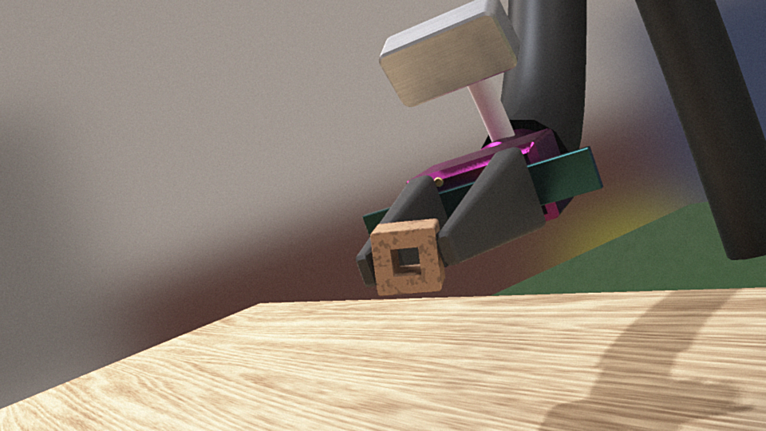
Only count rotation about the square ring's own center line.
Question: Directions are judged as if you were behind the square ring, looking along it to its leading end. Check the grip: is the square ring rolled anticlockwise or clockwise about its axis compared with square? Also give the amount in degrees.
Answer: Anticlockwise, 13 degrees
